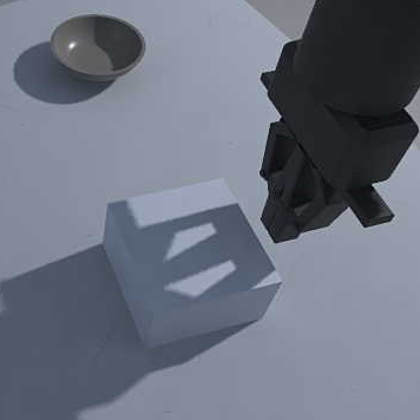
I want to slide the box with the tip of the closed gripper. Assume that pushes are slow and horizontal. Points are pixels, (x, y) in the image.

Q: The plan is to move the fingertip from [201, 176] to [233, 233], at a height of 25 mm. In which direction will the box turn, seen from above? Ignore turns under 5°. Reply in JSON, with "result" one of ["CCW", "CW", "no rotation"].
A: {"result": "CW"}
